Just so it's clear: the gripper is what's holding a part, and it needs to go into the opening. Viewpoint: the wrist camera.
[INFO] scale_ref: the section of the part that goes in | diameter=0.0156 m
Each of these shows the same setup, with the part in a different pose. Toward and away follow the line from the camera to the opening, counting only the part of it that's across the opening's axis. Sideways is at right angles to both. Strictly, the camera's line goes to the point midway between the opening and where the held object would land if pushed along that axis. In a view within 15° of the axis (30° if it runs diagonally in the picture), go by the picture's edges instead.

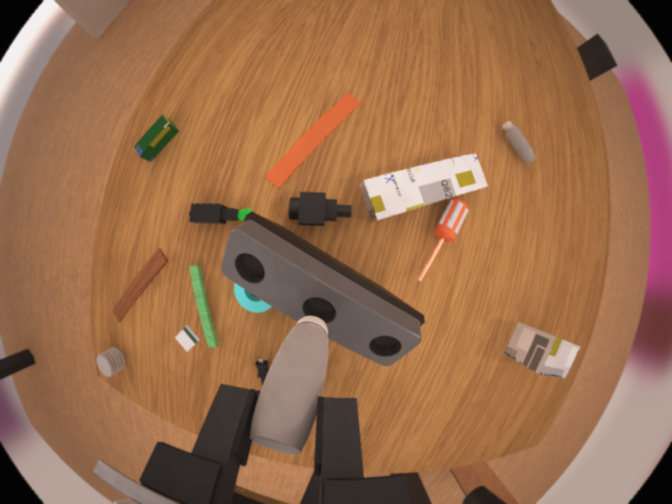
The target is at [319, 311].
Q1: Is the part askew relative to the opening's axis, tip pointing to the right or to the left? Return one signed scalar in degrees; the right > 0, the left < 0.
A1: -3.3
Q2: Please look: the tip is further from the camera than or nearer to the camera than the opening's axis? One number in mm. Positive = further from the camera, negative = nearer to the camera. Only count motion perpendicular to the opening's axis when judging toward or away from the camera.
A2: 0
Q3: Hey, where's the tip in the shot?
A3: [313, 325]
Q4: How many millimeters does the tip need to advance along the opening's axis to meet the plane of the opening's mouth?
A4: 11 mm

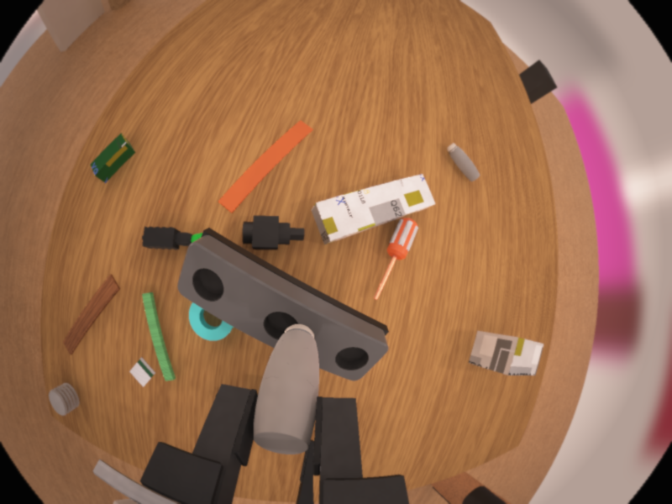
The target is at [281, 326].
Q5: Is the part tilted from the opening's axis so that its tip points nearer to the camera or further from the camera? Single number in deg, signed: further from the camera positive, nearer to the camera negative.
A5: 0.0
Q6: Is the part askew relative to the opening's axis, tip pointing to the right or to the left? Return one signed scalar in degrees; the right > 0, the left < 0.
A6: 0.0
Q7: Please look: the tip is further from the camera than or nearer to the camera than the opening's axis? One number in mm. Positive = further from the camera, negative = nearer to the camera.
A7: +2
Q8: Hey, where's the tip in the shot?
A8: [299, 334]
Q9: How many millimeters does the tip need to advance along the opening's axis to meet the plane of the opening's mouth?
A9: 0 mm

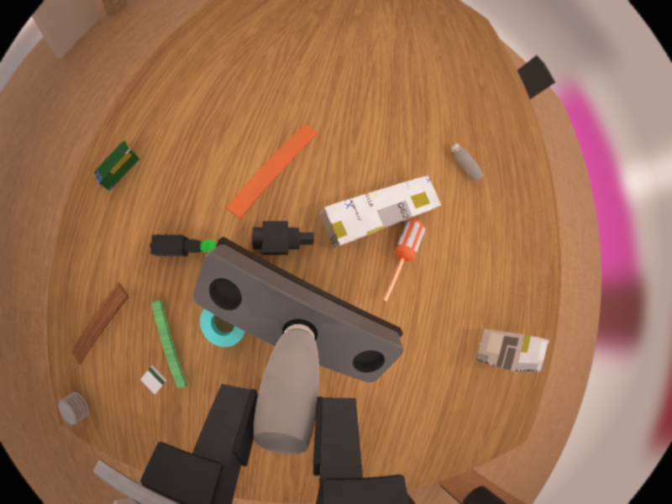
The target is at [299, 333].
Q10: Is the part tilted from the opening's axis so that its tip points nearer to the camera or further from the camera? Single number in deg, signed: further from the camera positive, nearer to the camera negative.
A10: 0.0
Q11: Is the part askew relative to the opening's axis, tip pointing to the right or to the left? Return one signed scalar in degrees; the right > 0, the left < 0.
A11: 0.0
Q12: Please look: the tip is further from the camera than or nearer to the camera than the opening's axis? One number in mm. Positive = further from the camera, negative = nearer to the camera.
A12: 0
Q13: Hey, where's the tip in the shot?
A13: [299, 334]
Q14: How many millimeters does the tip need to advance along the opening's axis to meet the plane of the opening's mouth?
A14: 1 mm

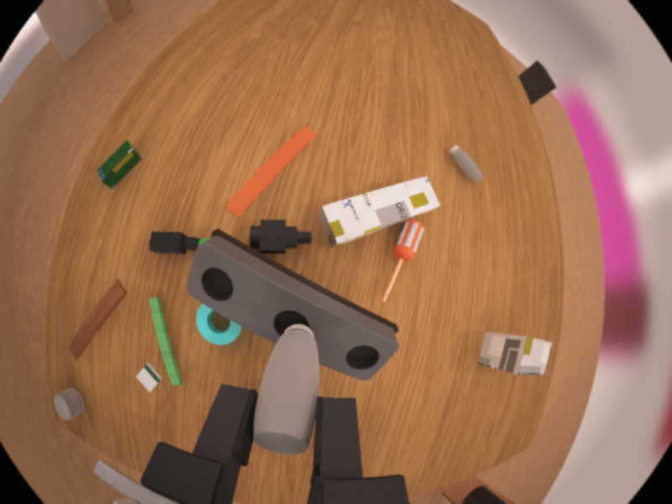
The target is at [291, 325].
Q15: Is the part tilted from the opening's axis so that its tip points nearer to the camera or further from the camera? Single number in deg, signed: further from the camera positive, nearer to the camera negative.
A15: -1.6
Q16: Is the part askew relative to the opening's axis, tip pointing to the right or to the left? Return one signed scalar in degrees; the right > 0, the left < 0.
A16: -1.3
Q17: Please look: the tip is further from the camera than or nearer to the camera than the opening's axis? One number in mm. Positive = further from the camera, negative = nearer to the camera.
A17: +4
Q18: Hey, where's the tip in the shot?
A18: [299, 334]
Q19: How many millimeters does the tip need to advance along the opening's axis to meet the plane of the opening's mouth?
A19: 0 mm

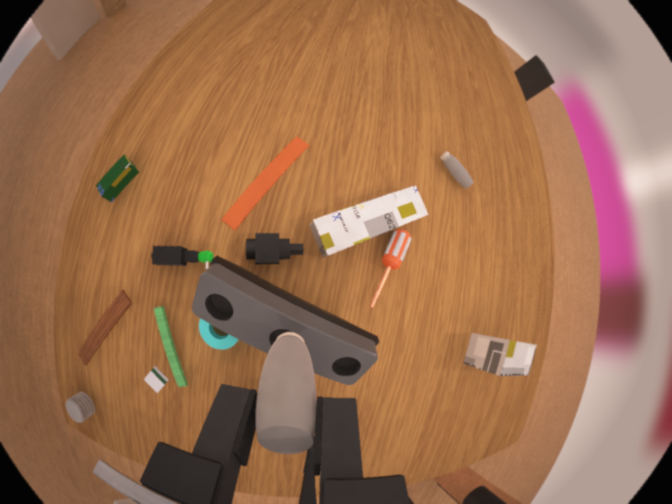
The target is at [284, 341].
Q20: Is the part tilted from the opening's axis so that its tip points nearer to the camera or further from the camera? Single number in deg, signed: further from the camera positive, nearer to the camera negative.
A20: +9.3
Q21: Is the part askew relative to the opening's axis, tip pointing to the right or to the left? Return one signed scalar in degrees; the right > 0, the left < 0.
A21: -4.3
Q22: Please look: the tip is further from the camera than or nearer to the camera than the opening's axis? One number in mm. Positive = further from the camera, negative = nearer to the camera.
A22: -11
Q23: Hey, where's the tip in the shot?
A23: [290, 342]
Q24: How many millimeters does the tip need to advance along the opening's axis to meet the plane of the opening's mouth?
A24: 12 mm

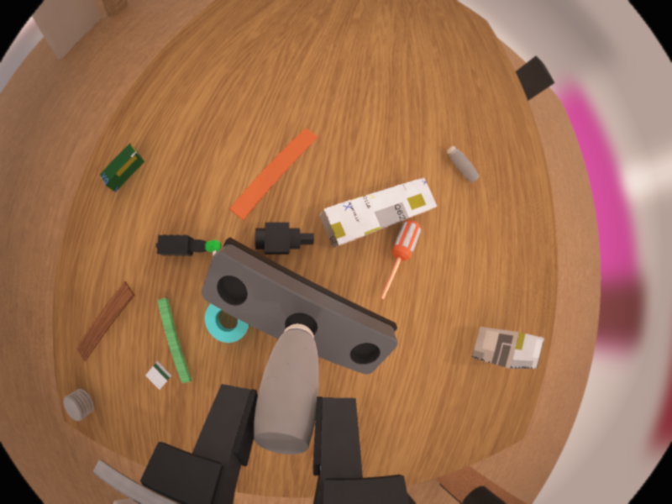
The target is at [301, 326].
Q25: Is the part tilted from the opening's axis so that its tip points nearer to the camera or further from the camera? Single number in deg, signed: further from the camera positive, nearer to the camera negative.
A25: 0.0
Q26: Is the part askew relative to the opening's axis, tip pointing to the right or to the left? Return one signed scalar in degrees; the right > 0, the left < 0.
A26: -0.5
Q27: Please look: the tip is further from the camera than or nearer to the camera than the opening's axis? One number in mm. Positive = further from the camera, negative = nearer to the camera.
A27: -3
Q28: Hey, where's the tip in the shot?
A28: [298, 334]
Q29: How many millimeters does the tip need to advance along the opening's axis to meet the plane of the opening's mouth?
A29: 11 mm

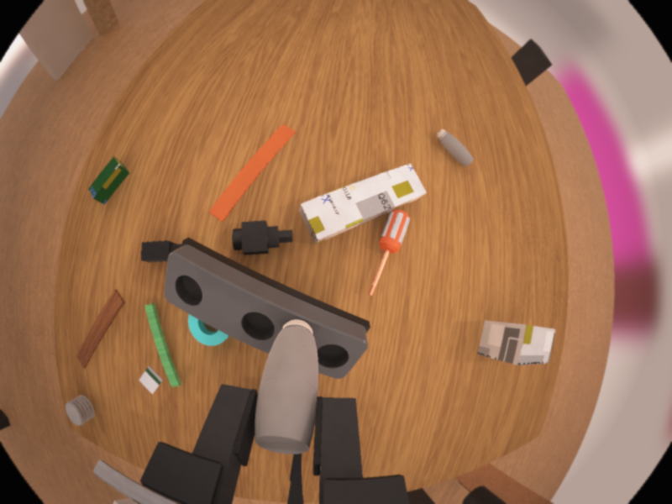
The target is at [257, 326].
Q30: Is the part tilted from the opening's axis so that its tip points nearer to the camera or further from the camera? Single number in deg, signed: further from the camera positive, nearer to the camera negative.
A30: -3.0
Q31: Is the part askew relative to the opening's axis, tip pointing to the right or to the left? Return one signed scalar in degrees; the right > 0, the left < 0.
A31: -3.9
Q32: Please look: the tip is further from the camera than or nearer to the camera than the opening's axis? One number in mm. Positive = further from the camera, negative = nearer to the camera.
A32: -9
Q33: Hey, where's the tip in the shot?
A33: [297, 329]
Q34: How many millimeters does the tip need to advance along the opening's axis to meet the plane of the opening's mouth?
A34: 1 mm

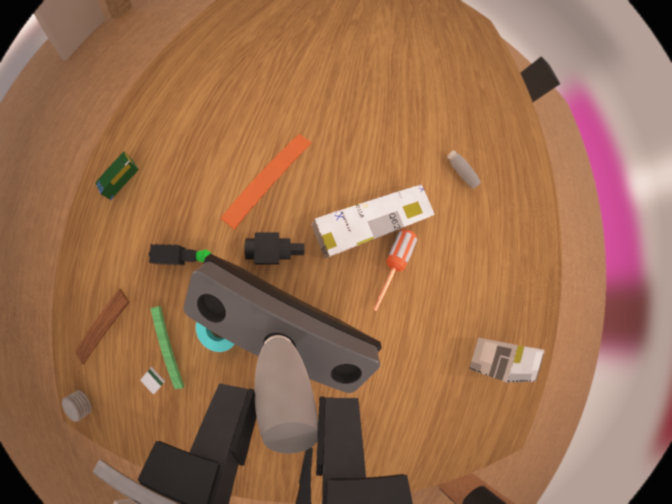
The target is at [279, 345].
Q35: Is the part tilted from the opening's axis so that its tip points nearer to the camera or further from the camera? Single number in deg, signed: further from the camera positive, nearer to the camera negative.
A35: +14.7
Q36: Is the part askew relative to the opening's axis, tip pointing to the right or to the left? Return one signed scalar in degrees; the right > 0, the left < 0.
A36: -11.8
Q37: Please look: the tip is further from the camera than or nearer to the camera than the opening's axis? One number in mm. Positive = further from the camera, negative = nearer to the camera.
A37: -4
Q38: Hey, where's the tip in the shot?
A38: [278, 346]
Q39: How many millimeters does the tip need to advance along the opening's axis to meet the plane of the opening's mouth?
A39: 5 mm
